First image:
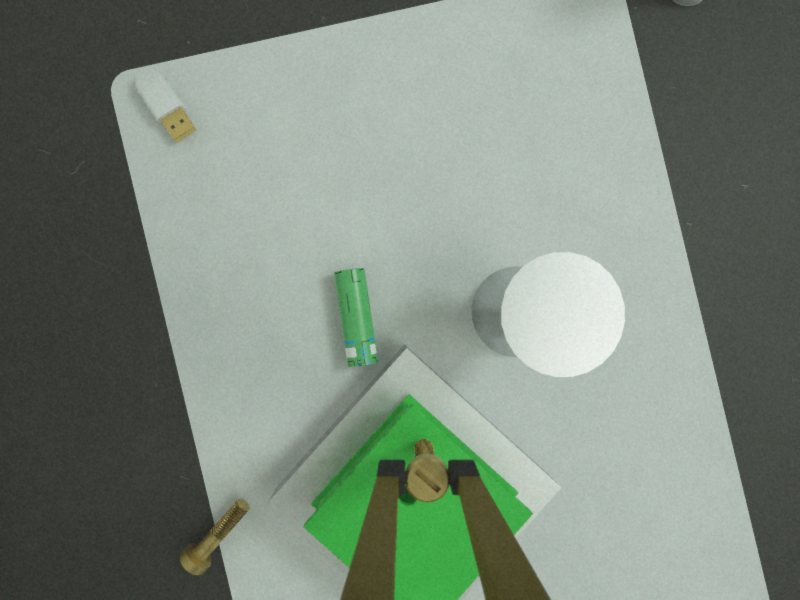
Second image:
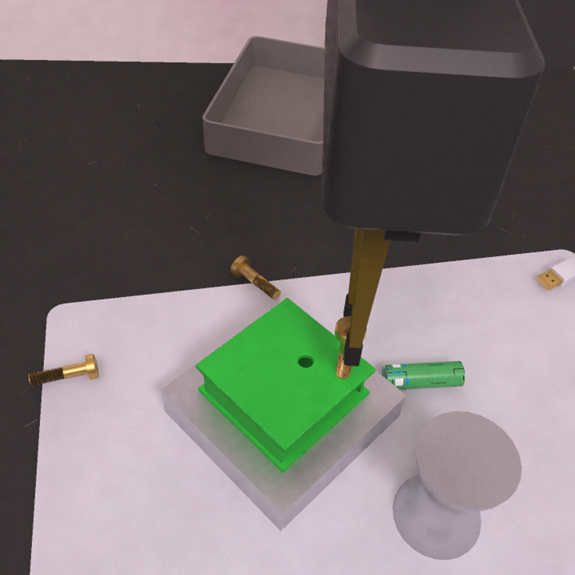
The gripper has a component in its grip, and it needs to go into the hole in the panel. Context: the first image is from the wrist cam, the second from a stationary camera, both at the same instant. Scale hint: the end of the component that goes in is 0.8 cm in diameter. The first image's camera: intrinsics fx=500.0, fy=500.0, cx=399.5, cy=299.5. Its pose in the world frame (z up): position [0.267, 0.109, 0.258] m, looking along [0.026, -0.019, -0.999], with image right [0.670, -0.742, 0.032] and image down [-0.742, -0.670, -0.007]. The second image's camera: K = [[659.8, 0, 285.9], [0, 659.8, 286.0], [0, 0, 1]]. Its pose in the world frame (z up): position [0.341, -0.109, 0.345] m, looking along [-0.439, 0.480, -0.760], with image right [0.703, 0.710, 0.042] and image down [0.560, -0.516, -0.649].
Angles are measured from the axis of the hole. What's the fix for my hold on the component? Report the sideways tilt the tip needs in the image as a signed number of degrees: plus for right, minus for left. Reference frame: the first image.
-3°
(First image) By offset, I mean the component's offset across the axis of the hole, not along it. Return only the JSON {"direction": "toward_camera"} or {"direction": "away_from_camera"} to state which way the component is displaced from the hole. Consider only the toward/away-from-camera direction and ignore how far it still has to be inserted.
{"direction": "toward_camera"}
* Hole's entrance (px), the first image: (407, 496)
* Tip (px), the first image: (423, 447)
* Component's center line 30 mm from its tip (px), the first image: (426, 472)
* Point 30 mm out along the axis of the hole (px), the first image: (411, 528)
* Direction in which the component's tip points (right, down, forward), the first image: [0.01, 0.01, 1.00]
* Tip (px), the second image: (342, 373)
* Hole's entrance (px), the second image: (305, 360)
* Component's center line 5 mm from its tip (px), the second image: (343, 367)
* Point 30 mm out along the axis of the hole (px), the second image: (309, 326)
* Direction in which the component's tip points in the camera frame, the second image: [-0.04, 0.68, 0.73]
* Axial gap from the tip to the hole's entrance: 0.3 mm
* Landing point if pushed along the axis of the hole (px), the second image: (342, 373)
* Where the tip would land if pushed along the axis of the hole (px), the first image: (423, 447)
